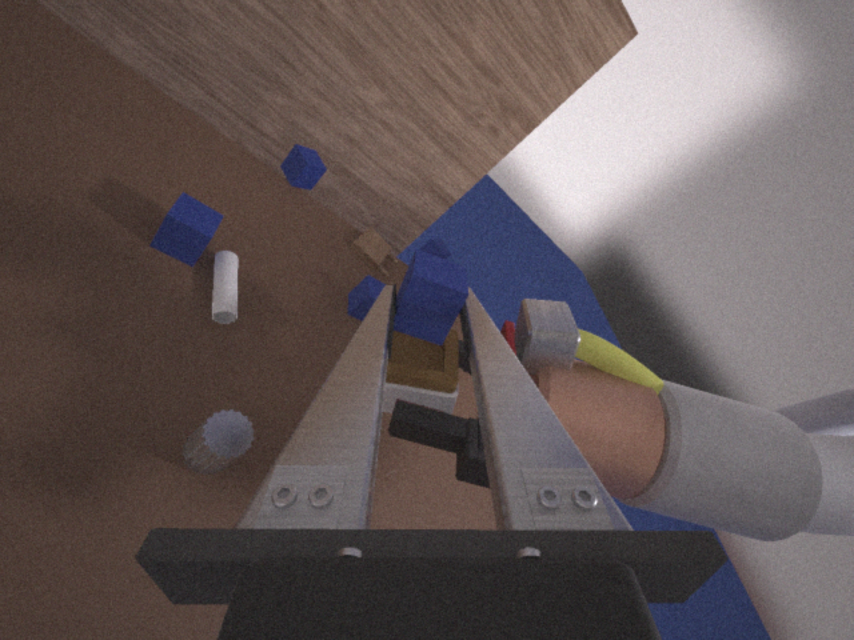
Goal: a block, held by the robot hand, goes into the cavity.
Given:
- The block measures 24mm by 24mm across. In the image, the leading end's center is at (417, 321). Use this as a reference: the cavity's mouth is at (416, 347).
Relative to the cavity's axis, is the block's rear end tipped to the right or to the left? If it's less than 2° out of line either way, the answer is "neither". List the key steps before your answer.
Leading end at (417, 321)
20 mm back along its center line: (433, 286)
If it were straight, that would be at (424, 284)
The difference has a component of 9.2 px to the right
At about 2.32 px/mm, that's 9.2 / 2.32 = 4.0 mm
Its rear end leans asin(4.0 / 20) = 12° that way, so its leading end points to the left
So: right

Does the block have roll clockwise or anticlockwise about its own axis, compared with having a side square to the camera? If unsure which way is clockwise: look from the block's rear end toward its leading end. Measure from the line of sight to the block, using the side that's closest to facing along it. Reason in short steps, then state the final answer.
Across its leading end, its midline runs from (392, 313) to (441, 330)
Square to the camera, that would run from (393, 310) to (440, 332)
So it's rolled about 12° anticlockwise
So: anticlockwise

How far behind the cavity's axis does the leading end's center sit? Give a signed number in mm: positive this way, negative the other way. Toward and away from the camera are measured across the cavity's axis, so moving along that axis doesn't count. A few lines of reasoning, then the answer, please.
Leading end at (417, 321), cavity at (416, 347)
Gap along the axis ≈ 12.9 mm
Pushed straight in, it lands at (412, 343)
Its miss has a component of 3.3 px away from the viewer
Scale that way ≈ 1.3 px/mm
Offset = 3.3 / 1.3 = 2.5 mm
So: 2.5

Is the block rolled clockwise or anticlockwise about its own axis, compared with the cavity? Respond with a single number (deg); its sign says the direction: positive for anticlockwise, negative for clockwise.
2

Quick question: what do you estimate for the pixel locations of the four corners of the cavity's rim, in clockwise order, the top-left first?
(391, 325), (445, 335), (444, 372), (383, 361)

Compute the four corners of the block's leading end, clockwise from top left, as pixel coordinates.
(394, 299), (441, 315), (441, 346), (389, 329)

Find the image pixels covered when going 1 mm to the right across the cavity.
2.1

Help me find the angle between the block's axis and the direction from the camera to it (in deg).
57°

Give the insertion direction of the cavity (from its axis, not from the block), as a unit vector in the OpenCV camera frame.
[-0.18, 0.81, 0.56]

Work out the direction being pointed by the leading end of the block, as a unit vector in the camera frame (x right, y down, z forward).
[-0.37, 0.76, 0.54]
